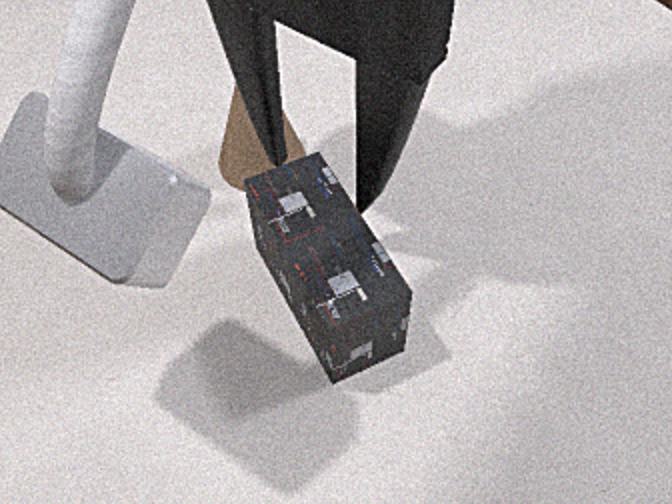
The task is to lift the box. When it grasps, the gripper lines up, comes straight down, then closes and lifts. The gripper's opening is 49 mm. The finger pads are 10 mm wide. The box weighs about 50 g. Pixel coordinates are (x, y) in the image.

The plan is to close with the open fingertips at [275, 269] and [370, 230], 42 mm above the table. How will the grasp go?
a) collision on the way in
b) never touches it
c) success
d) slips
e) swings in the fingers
c
